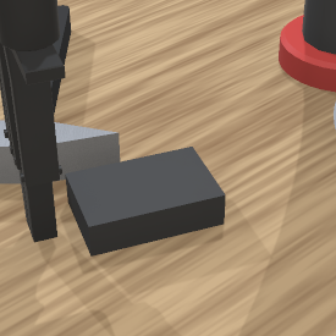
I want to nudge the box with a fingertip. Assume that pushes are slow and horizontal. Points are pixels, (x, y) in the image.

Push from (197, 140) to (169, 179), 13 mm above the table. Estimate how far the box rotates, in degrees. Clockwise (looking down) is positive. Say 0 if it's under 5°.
25
